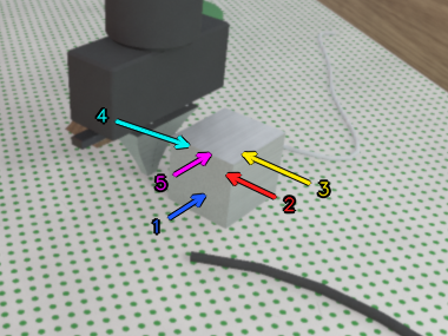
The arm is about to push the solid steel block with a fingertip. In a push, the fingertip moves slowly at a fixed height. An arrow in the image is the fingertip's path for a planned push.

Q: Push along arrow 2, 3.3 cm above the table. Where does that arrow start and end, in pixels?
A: From (274, 196) to (228, 175)

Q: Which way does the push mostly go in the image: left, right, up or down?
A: left

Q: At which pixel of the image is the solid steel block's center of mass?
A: (225, 166)

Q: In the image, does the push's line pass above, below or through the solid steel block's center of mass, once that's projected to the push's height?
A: Below it

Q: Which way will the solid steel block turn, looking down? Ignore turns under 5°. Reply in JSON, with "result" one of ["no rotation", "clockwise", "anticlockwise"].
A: {"result": "clockwise"}
